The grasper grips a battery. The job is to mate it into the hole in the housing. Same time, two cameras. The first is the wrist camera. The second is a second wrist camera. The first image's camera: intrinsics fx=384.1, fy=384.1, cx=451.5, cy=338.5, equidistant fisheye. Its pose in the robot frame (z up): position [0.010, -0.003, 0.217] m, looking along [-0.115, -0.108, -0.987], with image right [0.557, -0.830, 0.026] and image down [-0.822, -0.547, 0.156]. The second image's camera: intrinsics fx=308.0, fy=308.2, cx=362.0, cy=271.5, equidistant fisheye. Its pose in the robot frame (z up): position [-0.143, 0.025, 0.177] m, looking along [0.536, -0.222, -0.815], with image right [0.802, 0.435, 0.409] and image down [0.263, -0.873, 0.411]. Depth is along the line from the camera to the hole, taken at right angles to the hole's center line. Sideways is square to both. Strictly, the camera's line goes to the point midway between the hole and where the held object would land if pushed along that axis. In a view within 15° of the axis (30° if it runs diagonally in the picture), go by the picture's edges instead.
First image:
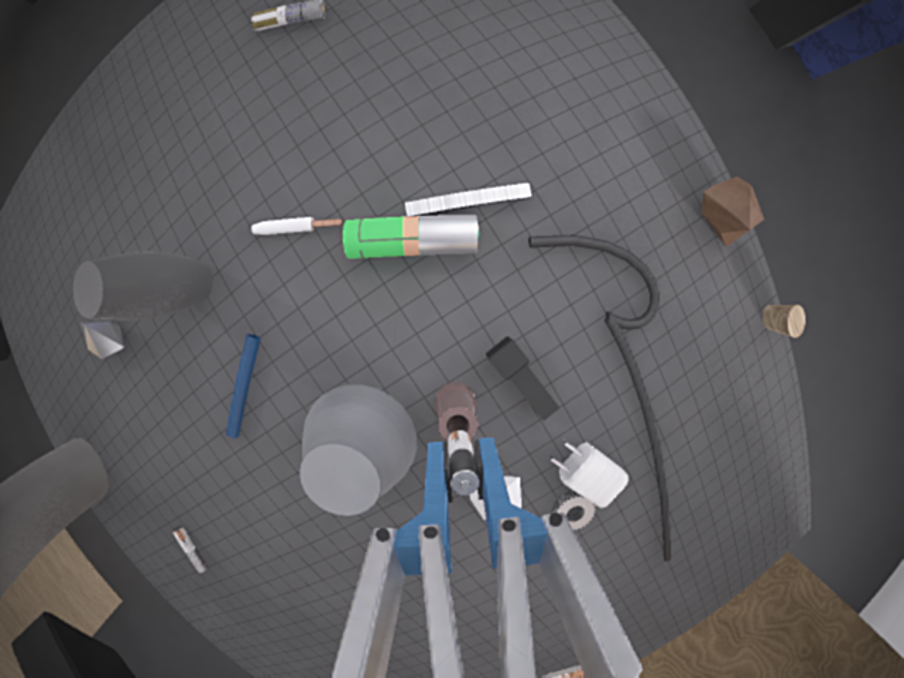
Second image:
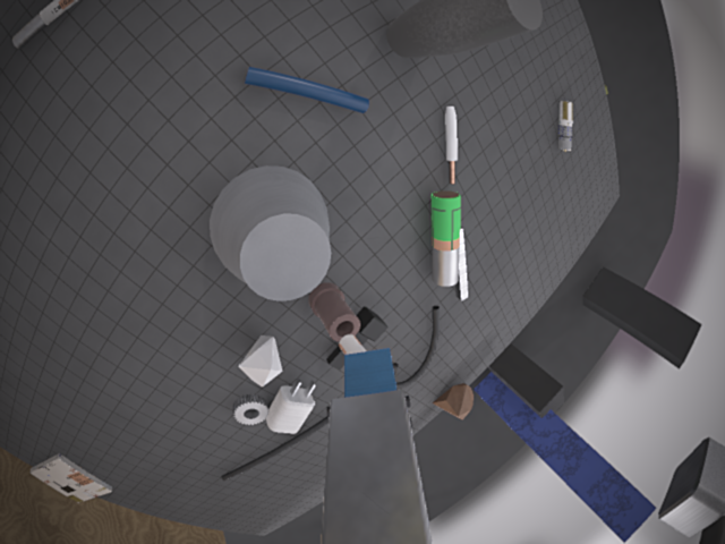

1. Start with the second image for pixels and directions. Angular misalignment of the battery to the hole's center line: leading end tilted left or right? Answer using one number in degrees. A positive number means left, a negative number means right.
3
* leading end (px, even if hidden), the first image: (459, 440)
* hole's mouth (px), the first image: (458, 425)
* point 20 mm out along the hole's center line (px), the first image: (459, 442)
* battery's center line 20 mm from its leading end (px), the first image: (461, 457)
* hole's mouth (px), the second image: (345, 328)
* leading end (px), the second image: (347, 341)
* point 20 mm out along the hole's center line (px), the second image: (358, 349)
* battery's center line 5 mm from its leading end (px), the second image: (351, 347)
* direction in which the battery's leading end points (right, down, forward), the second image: [-0.45, -0.40, 0.80]
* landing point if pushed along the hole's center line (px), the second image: (340, 330)
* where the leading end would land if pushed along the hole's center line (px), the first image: (458, 431)
